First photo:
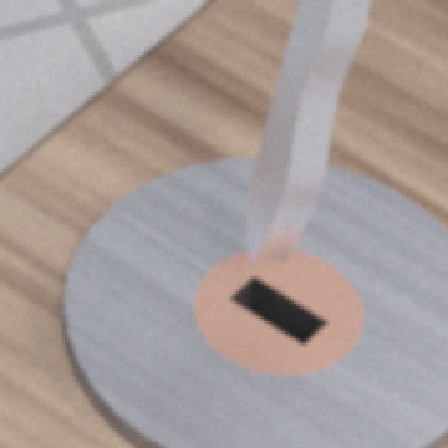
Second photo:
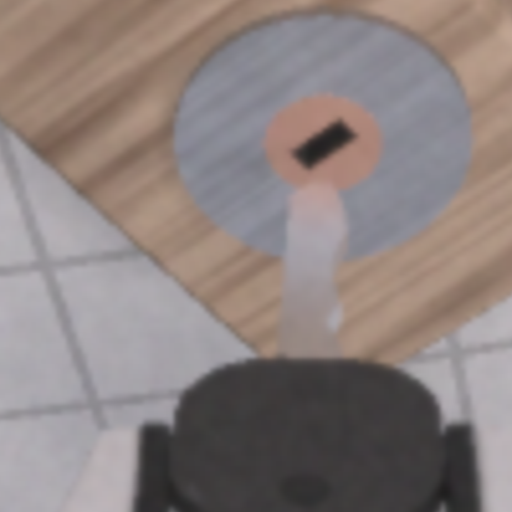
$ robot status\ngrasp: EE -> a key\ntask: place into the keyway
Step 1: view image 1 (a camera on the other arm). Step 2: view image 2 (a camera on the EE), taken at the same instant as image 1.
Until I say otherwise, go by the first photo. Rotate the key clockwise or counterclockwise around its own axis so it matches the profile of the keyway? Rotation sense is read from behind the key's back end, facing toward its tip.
counterclockwise
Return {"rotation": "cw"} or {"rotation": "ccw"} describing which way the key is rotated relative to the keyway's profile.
{"rotation": "cw"}
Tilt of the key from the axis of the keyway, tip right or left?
left
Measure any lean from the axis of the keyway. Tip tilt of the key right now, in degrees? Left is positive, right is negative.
+4°
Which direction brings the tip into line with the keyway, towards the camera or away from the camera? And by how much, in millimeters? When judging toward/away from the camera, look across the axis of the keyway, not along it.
away, 0.4 mm
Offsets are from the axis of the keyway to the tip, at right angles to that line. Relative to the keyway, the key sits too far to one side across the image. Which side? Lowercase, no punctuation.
left
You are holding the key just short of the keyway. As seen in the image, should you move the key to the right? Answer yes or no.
Yes
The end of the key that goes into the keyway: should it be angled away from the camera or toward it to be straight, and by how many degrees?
Away from the camera, 4°
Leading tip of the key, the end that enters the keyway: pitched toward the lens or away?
Toward the lens
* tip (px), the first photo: (267, 252)
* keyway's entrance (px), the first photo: (278, 310)
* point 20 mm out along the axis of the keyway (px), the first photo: (320, 103)
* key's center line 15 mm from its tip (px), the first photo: (315, 85)
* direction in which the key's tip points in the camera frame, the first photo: [-0.08, 0.57, 0.81]
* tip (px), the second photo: (321, 191)
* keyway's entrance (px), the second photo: (323, 144)
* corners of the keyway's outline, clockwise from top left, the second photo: (289, 152), (339, 118), (358, 136), (307, 170)
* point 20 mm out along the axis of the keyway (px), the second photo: (325, 263)
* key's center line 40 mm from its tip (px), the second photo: (308, 438)
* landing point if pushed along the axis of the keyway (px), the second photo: (321, 157)
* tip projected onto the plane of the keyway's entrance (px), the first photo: (255, 311)
